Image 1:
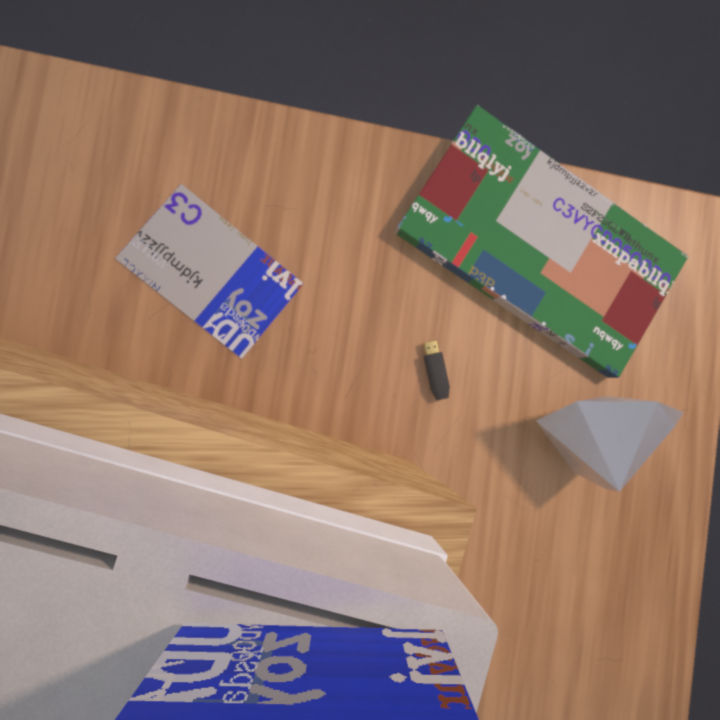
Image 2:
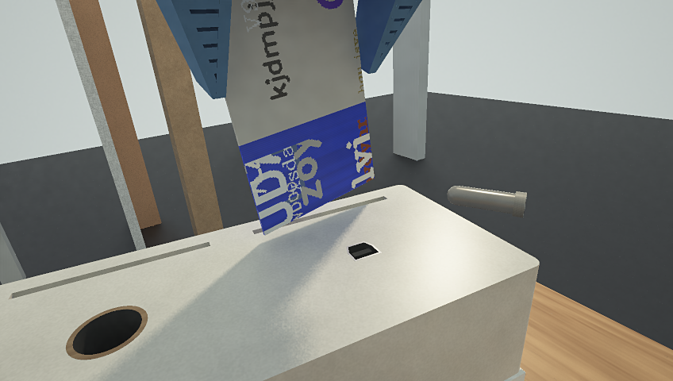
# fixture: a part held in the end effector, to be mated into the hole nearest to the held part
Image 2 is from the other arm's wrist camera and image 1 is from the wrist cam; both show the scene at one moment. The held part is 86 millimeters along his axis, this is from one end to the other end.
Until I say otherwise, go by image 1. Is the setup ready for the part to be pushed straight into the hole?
Not yet. Swing the part's back end 5° right and 2° to the far side, pivoting on its tip. Twist it 15° clockwise, as seen from its back end. Then slide it straight in.
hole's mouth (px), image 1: (313, 614)
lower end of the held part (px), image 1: (314, 628)
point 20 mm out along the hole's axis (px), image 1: (316, 666)
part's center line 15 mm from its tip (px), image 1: (308, 666)
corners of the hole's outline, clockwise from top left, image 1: (189, 574), (435, 638), (431, 652), (184, 589)
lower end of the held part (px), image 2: (324, 204)
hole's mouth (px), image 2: (324, 213)
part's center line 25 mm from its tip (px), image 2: (313, 142)
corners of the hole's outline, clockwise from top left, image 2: (252, 230), (383, 196), (387, 198), (254, 234)
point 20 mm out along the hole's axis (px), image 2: (320, 165)
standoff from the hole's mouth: 4.4 mm
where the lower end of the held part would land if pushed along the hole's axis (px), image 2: (325, 214)
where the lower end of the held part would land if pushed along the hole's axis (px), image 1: (313, 618)
